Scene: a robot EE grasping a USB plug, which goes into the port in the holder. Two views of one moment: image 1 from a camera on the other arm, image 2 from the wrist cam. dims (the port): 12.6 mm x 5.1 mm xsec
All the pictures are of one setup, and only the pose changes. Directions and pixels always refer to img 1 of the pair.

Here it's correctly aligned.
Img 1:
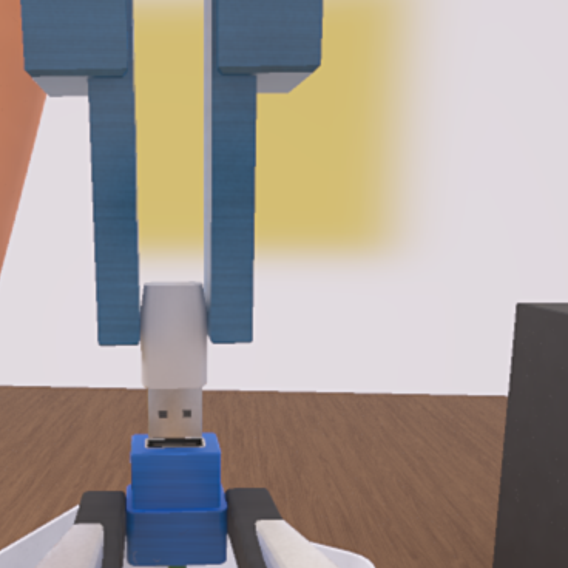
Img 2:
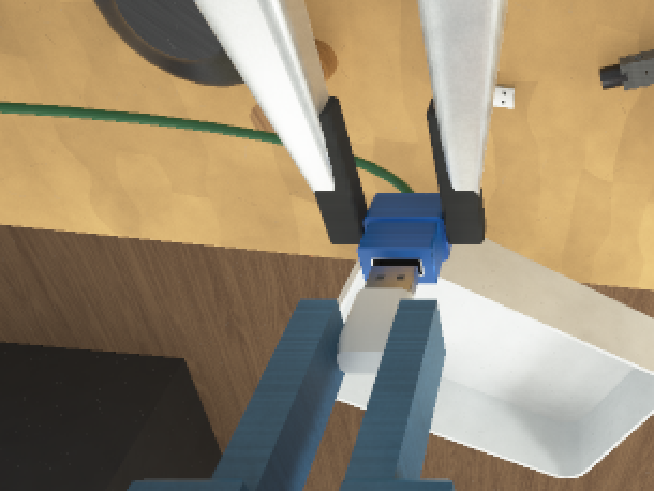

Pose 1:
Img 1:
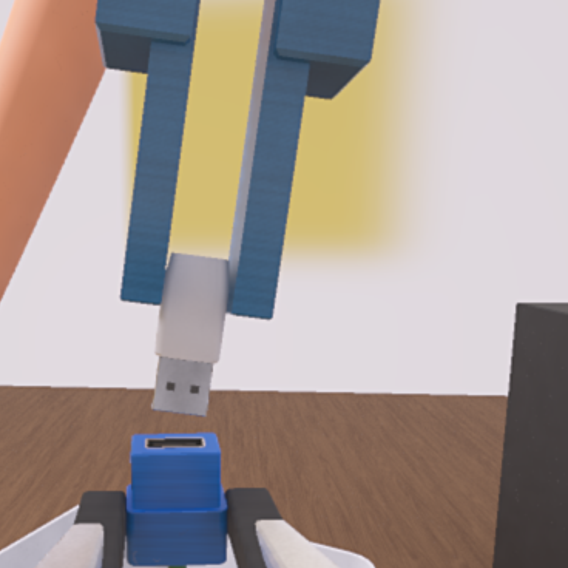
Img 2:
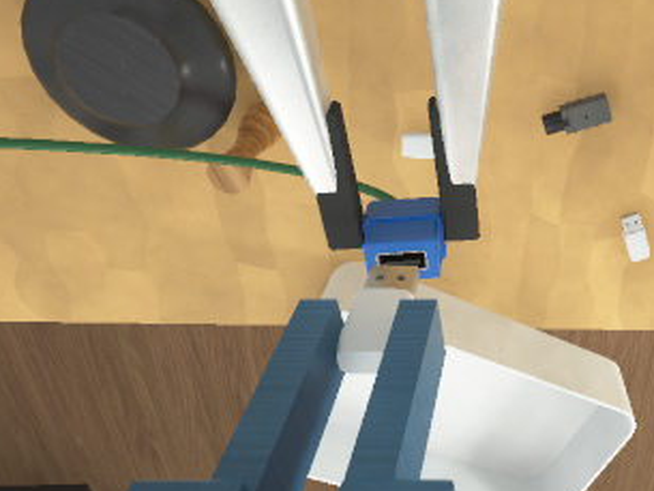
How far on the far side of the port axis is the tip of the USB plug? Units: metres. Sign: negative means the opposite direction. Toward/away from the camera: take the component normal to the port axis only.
-0.0013
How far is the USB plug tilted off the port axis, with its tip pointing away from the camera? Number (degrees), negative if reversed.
-8
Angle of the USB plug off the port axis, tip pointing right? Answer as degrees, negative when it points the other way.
-8
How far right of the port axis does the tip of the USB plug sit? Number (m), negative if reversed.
+0.0010

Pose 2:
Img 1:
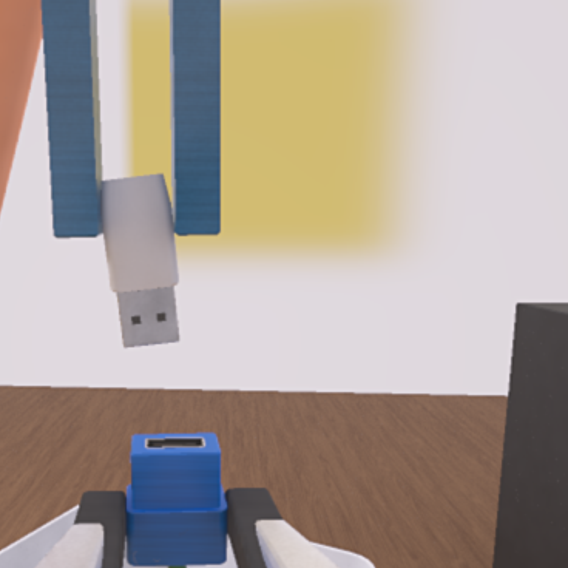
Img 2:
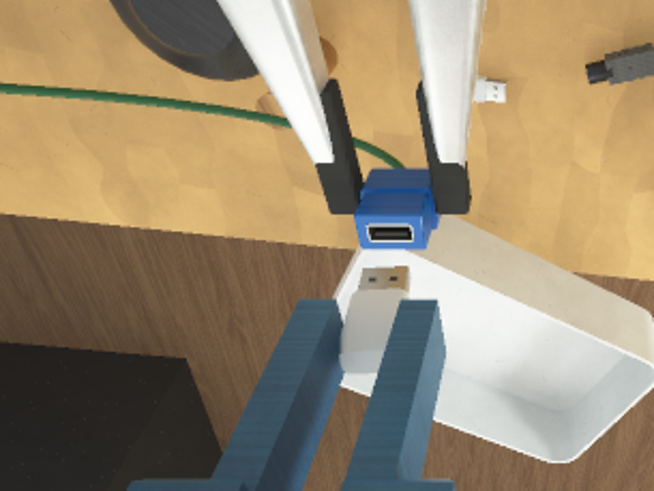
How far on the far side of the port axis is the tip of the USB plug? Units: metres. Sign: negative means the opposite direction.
-0.0031
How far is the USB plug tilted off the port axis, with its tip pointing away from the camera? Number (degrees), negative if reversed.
+1
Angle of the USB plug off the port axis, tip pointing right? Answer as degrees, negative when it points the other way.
+5
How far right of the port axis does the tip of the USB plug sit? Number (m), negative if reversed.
-0.0047

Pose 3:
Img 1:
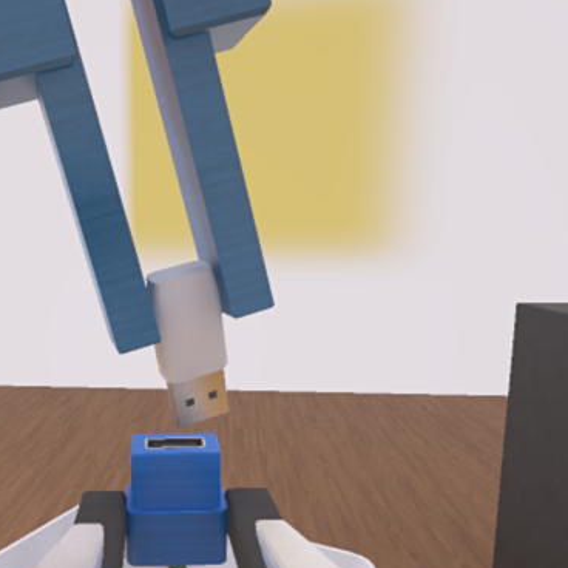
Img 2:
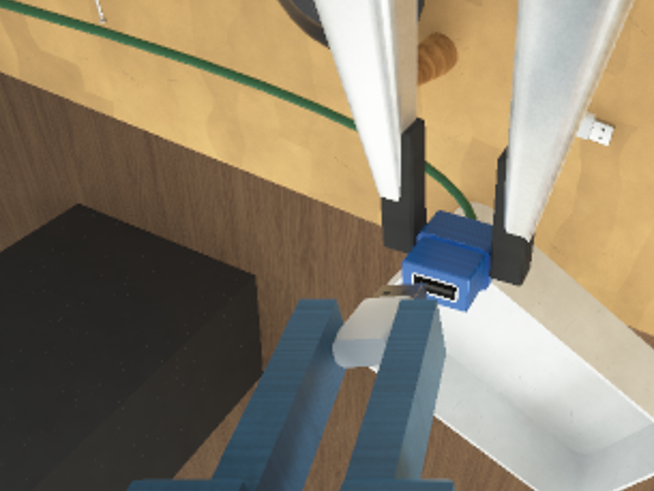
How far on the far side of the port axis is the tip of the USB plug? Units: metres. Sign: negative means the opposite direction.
-0.0012
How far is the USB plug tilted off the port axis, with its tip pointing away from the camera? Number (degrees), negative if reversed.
+15
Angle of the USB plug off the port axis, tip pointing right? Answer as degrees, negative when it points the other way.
+8
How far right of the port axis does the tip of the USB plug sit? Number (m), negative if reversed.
+0.0059

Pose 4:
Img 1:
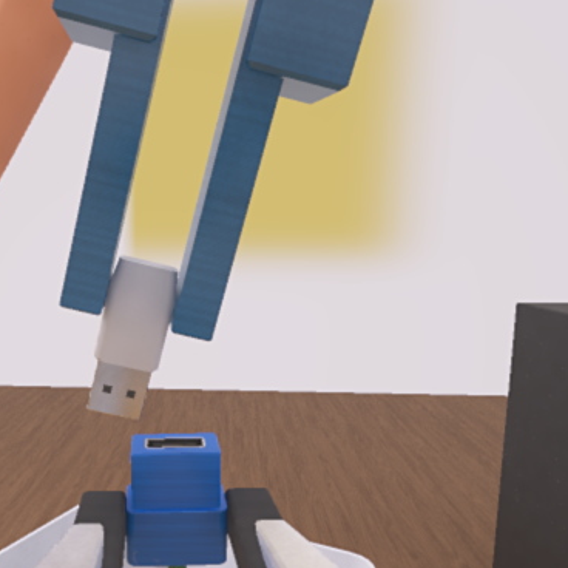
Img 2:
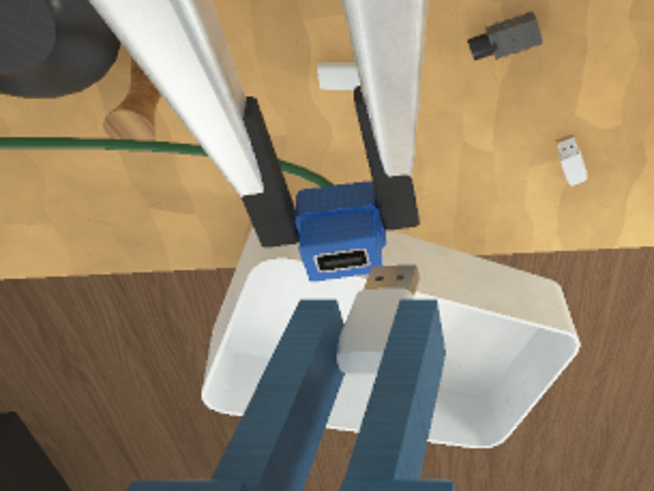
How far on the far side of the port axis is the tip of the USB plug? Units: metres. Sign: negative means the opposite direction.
+0.0008
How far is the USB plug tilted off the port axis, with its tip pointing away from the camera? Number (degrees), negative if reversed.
+3
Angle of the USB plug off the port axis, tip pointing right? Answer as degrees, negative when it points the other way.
-15
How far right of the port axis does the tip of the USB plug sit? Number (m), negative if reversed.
-0.0136

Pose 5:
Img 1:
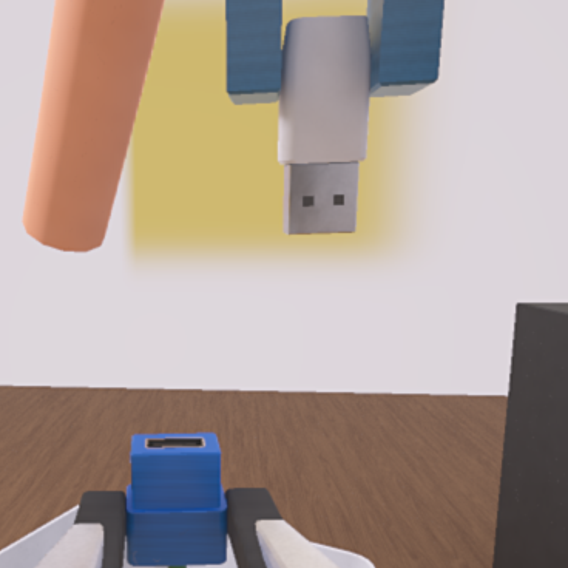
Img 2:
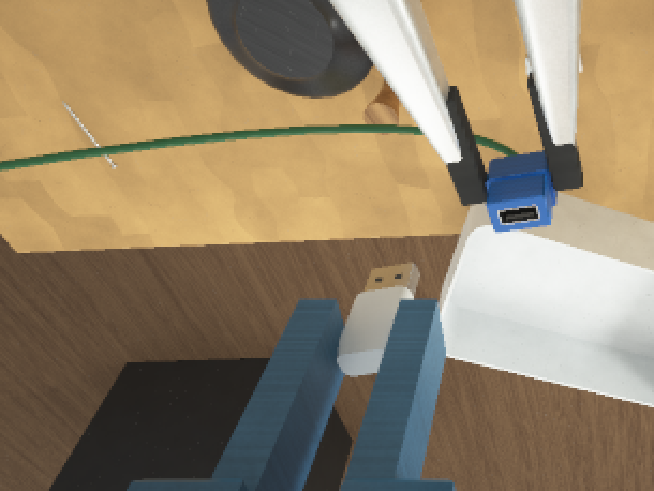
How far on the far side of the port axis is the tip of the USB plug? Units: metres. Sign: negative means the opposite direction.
-0.0161
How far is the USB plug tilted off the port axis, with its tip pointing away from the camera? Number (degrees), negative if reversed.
+3
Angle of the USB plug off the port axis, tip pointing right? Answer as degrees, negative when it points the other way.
+1
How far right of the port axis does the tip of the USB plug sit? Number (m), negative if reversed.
+0.0280
